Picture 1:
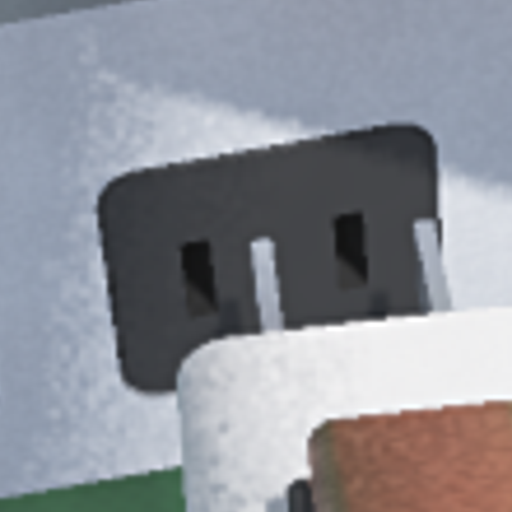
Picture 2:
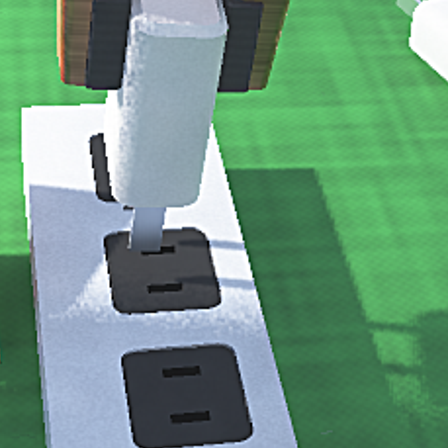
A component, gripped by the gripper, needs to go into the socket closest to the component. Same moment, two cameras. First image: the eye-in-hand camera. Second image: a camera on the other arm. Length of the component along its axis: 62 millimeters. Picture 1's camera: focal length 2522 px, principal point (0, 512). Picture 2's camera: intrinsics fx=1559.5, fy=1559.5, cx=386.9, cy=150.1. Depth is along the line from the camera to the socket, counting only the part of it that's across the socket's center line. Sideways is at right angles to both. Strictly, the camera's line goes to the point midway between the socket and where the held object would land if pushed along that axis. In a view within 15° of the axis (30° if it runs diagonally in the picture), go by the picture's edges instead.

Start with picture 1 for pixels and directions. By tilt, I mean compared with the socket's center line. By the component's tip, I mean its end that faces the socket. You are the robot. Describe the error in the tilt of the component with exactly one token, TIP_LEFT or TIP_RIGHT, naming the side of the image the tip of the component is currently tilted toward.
TIP_RIGHT
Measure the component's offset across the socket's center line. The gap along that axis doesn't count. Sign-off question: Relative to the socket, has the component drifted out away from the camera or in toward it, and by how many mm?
In toward the camera, 2.9 mm
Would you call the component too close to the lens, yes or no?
Yes
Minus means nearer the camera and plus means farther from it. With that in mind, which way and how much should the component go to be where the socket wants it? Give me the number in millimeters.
+2.9 mm
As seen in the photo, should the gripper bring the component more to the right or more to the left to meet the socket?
It should bring it more to the left.
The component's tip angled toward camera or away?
toward
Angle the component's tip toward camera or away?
away
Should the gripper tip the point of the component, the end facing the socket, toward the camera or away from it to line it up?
Away from it
